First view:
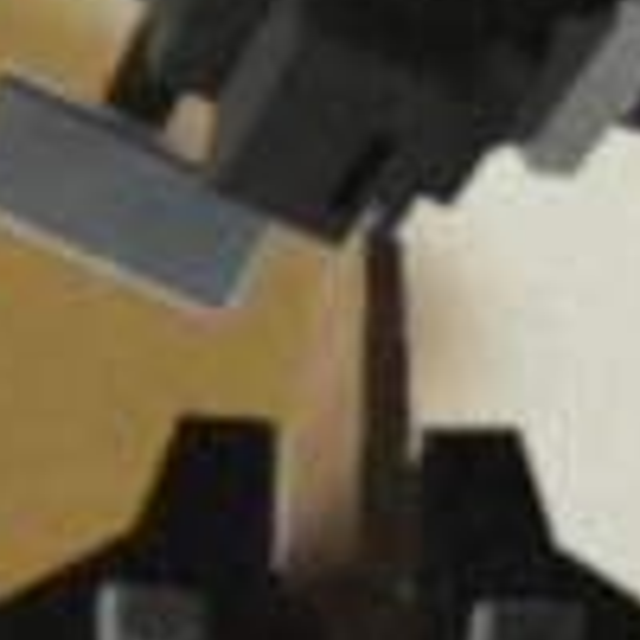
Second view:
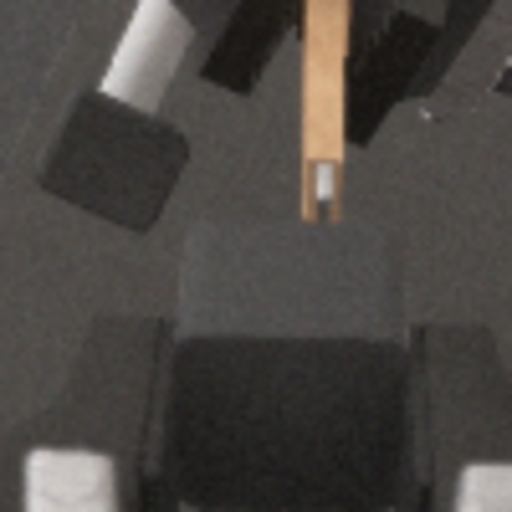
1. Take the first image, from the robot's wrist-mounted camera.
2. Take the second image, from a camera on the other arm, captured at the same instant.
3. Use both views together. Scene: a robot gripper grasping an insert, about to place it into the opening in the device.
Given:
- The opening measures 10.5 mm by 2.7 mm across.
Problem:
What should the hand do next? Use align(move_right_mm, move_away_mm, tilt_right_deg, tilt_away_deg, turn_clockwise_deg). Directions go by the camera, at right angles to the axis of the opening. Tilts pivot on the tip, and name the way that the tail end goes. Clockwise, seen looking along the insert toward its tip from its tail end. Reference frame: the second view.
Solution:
align(0.3, -0.3, 0, -1, 0)

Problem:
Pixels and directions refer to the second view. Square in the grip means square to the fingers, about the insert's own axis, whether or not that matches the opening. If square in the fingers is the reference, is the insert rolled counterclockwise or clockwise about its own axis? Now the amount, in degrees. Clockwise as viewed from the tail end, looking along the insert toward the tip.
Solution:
26° clockwise
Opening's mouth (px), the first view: [361, 174]
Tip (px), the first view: [357, 237]
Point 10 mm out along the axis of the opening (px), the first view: [358, 238]
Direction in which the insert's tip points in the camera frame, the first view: [0.04, -0.50, 0.87]
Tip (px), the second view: [323, 229]
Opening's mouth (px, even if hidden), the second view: [326, 294]
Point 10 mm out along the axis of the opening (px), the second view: [326, 229]
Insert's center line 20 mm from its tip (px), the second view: [324, 120]
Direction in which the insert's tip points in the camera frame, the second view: [-0.04, 0.47, -0.88]
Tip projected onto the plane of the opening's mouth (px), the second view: [323, 296]
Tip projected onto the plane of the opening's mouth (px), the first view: [360, 171]
